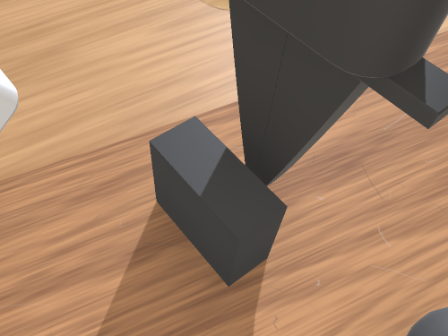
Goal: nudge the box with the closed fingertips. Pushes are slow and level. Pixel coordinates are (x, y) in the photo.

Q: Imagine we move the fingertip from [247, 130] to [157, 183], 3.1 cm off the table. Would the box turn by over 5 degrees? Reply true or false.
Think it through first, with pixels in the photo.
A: In the photo, it goes mostly left.
The center of mass is at [212, 203]. Projected to the push's height, it's at [213, 195].
The push's line passes above the center of mass.
Pushing left, above the center of mass, turns it counterclockwise.
Answer: true
